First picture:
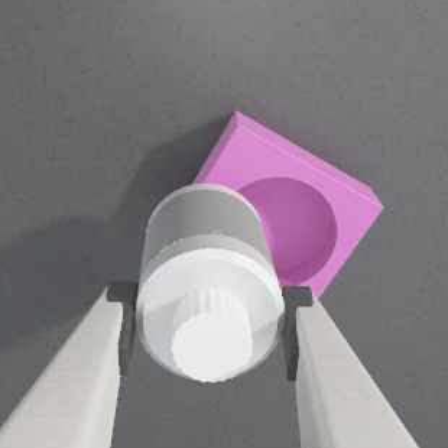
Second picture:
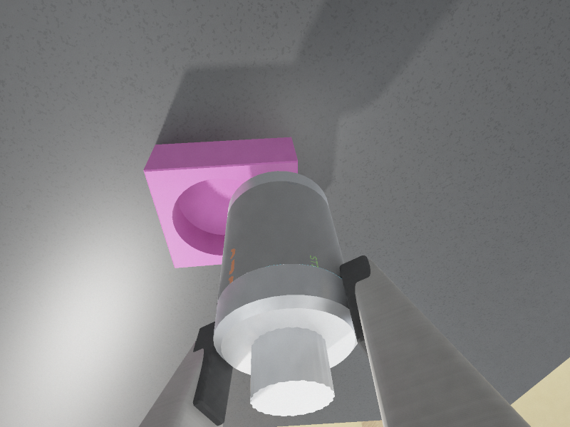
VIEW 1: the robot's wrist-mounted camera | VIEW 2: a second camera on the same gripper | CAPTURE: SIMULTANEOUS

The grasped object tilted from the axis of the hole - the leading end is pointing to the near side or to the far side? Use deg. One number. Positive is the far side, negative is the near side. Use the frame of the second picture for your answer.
-1
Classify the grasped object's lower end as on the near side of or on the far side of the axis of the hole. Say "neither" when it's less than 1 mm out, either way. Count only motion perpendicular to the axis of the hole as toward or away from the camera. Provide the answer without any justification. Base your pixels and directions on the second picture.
near side
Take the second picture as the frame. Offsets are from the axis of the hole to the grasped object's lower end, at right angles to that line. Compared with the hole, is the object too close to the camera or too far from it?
Too close
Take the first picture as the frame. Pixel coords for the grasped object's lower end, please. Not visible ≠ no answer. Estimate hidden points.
(204, 236)
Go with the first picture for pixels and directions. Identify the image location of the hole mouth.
(276, 234)
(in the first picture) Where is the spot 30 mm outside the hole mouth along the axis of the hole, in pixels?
(284, 273)
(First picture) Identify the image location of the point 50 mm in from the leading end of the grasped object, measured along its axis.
(209, 312)
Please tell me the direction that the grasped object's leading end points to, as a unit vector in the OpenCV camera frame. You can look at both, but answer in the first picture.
[-0.02, -0.34, 0.94]
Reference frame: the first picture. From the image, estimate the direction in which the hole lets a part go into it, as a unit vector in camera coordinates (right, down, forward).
[0.03, -0.34, 0.94]
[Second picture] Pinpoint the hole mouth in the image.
(223, 220)
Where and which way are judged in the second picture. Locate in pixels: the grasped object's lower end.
(278, 210)
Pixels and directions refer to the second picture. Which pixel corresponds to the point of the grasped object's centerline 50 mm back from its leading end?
(287, 330)
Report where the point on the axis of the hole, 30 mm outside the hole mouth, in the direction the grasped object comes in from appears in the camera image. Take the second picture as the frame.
(219, 276)
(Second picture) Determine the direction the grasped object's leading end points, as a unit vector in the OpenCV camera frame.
[-0.06, -0.63, 0.77]
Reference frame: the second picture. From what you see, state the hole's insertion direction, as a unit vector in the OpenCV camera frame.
[-0.10, -0.61, 0.78]
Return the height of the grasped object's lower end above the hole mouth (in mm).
8.4 mm
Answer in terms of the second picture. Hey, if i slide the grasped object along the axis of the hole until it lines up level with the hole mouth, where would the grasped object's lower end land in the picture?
(276, 197)
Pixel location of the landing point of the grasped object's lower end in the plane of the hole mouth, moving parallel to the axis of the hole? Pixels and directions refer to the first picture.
(204, 226)
